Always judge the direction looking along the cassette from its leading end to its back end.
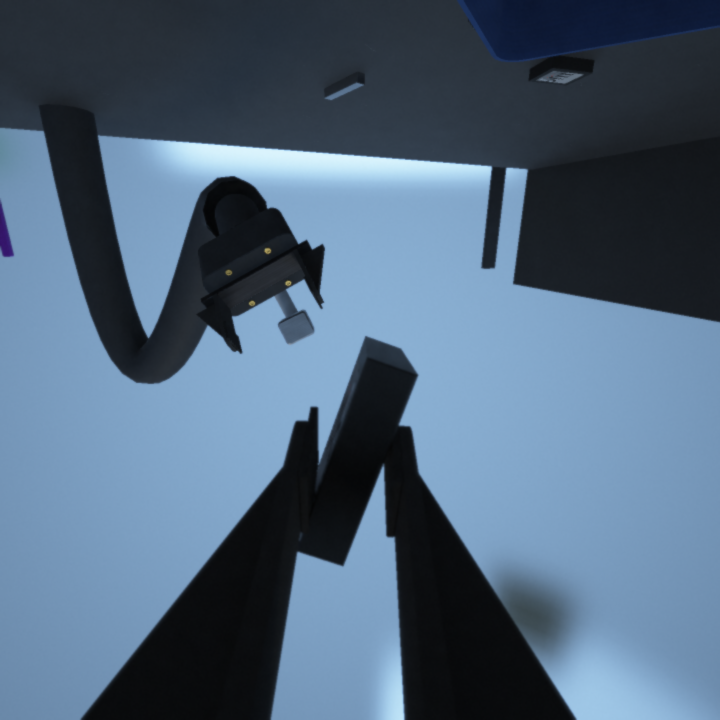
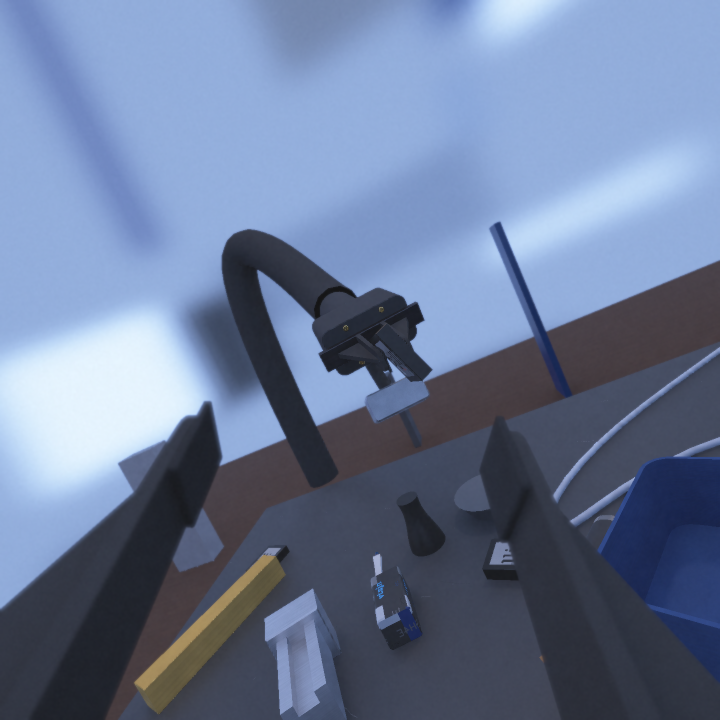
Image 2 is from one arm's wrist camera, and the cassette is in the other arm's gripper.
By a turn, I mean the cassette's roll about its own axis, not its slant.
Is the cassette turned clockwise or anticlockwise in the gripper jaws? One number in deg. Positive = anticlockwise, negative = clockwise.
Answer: 17
